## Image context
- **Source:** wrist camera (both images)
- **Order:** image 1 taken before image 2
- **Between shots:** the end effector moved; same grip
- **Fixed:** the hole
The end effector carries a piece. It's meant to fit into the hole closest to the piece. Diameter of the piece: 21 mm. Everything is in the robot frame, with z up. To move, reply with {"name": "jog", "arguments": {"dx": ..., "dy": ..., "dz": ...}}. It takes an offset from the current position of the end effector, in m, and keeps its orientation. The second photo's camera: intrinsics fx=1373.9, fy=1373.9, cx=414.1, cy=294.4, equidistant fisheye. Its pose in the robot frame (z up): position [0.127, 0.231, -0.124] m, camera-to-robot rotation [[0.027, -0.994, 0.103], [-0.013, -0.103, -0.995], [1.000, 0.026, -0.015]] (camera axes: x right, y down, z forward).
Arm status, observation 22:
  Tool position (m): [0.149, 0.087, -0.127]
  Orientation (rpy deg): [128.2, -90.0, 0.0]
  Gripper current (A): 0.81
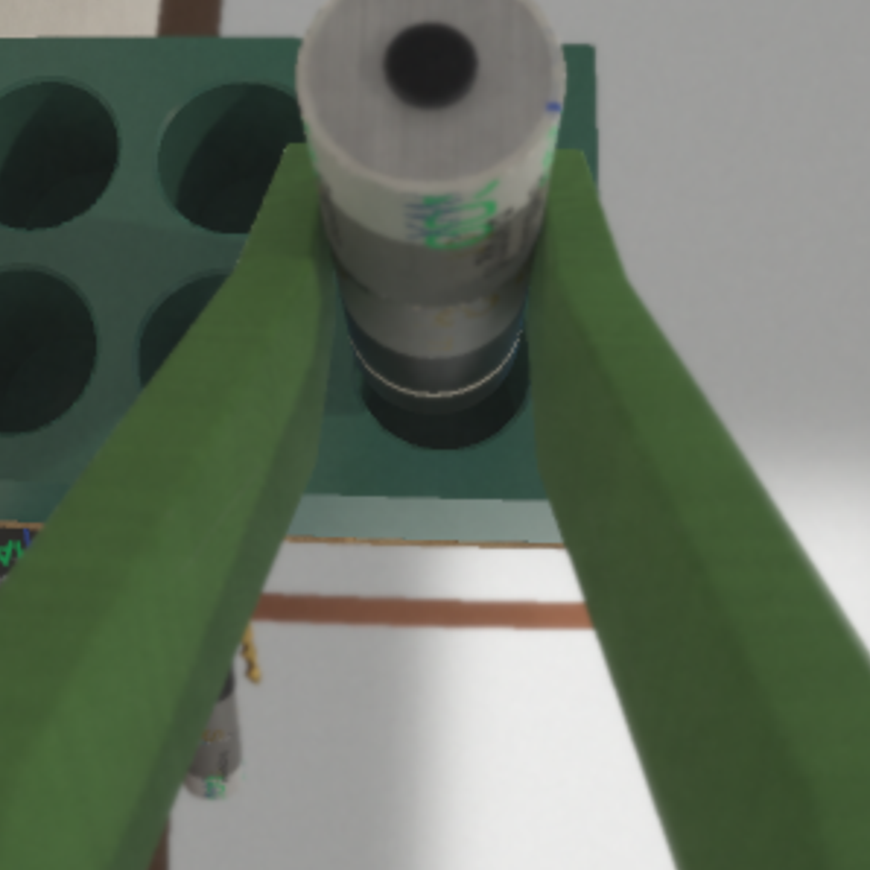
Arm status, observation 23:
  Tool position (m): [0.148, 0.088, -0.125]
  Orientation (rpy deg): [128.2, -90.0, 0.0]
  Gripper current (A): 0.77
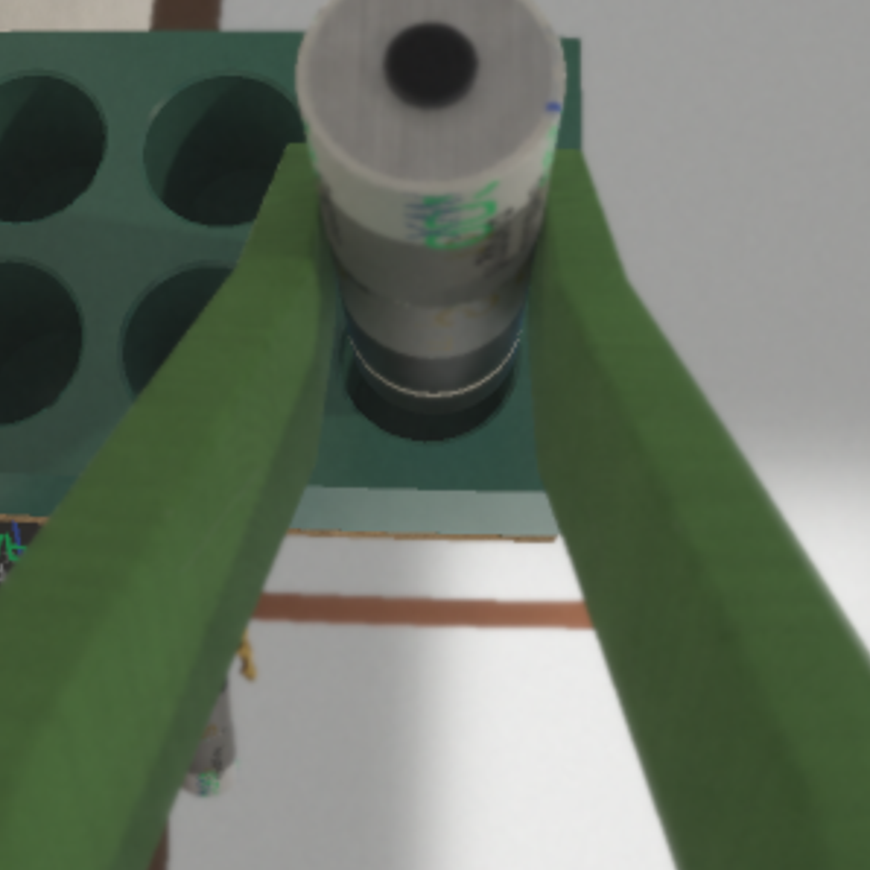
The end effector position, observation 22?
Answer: [0.149, 0.087, -0.127]
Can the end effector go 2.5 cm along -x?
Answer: {"name": "jog", "arguments": {"dx": -0.025, "dy": 0.000, "dz": 0.000}}
